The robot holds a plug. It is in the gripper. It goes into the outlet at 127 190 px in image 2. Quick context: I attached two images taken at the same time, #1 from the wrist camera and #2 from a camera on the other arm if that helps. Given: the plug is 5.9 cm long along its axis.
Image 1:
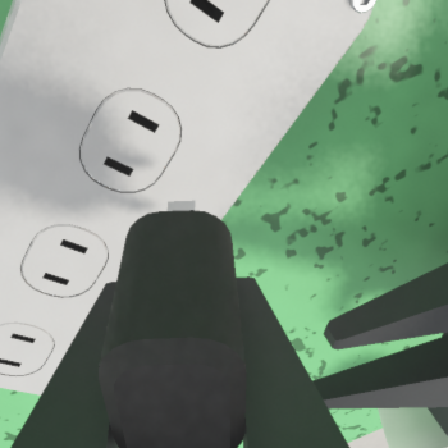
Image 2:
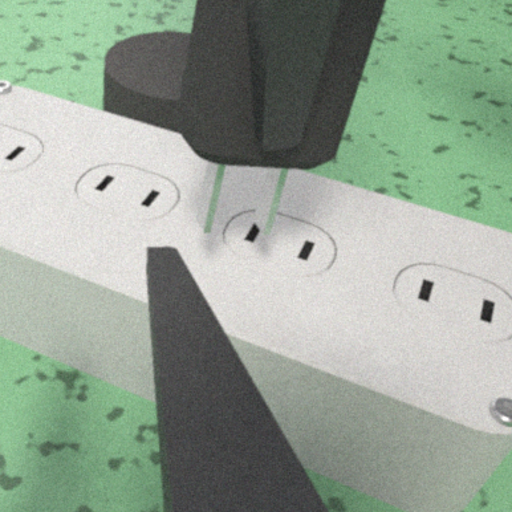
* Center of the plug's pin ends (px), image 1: (183, 226)
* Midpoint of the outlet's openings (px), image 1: (64, 263)
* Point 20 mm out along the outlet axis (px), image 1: (64, 314)
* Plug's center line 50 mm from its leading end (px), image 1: (177, 378)
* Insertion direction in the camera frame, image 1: [-0.20, -0.71, 0.68]
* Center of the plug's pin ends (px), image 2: (232, 227)
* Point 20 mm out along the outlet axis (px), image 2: (131, 119)
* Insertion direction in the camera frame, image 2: [-0.03, 0.70, 0.71]
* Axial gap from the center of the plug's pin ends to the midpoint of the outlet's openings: 13 mm
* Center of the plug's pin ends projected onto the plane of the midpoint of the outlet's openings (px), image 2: (223, 273)
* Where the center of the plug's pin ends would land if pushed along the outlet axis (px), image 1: (175, 197)

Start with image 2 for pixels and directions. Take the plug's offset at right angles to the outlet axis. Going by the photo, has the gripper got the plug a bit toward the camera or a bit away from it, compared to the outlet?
A bit toward the camera, 27 mm.

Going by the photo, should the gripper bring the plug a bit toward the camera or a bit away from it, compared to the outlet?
A bit away from the camera, 27 mm.

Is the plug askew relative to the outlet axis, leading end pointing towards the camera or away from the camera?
Towards

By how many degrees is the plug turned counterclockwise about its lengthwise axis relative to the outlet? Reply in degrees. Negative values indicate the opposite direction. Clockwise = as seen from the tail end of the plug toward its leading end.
35

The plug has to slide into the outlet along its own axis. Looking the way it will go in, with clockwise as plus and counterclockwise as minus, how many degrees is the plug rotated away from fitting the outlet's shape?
-35°

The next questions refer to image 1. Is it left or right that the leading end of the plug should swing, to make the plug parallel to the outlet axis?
Left

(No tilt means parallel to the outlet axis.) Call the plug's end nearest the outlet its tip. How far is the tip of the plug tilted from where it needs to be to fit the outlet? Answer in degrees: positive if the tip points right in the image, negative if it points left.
+10°

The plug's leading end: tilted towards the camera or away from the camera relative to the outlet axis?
Away
